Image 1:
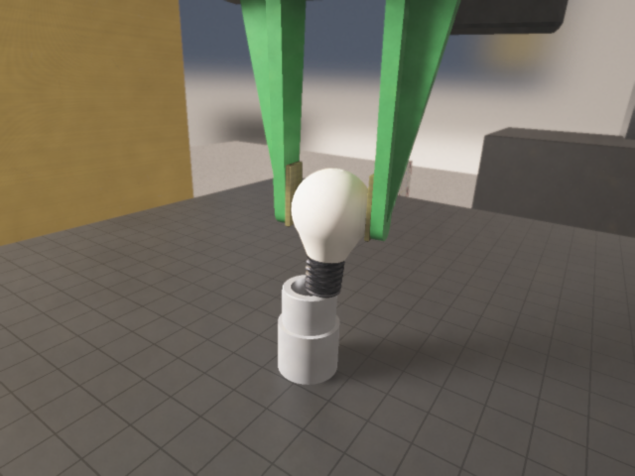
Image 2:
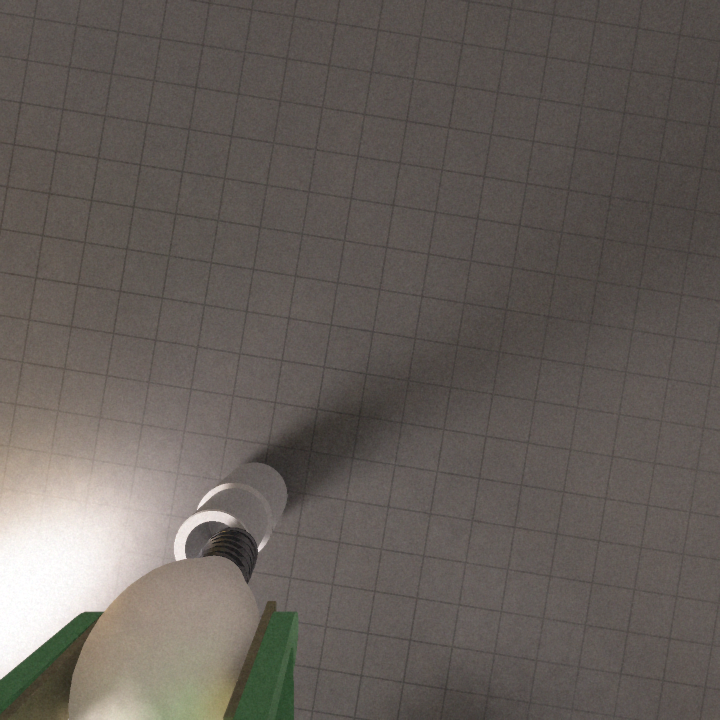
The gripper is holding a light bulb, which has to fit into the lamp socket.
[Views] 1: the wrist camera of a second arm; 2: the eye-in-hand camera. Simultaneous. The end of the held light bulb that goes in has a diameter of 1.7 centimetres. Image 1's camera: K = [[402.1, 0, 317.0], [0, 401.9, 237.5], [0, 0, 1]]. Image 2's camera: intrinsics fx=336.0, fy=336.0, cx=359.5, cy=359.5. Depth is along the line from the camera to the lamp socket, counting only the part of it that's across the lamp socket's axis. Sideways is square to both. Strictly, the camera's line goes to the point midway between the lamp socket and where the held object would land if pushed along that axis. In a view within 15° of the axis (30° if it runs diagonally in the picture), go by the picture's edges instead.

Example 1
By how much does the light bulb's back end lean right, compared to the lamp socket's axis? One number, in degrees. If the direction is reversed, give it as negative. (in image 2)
3
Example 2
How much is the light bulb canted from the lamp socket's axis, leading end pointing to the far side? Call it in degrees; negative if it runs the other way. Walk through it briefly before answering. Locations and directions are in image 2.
Leading end at [232, 552]
30 mm back along its center line: [191, 625]
If it were straight, that would be at [181, 628]
The difference has a component of 7.7 px to the near side
At about 4.41 px/mm, that's 7.7 / 4.41 = 1.7 mm
Its back end leans asin(1.7 / 30) = 3° that way, so its leading end points to the far side
=> 3
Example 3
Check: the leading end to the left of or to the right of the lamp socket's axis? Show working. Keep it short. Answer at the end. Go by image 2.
Leading end at [232, 552], lamp socket at [212, 548]
Gap along the axis ≈ 0.7 mm
Pushed straight in, it lands at [232, 551]
Its miss has a component of 17.7 px right
Scale that way ≈ 3.14 px/mm
Offset = 17.7 / 3.14 = 5.6 mm
=> right
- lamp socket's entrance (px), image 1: [310, 286]
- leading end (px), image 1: [322, 289]
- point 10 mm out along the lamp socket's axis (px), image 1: [310, 266]
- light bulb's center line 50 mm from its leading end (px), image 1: [336, 179]
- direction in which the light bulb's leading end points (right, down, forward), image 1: [-0.11, 0.92, 0.37]
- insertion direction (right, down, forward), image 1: [-0.03, 0.93, 0.35]
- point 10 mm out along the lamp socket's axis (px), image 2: [197, 568]
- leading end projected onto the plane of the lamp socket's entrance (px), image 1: [322, 290]
